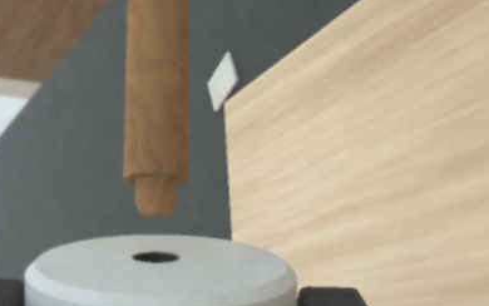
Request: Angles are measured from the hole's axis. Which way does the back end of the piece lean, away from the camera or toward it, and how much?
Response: Away from the camera, 19 degrees.
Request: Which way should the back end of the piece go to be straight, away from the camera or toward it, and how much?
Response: Toward the camera, 19 degrees.
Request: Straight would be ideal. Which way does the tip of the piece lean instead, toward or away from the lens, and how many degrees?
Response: Toward the lens, 19°
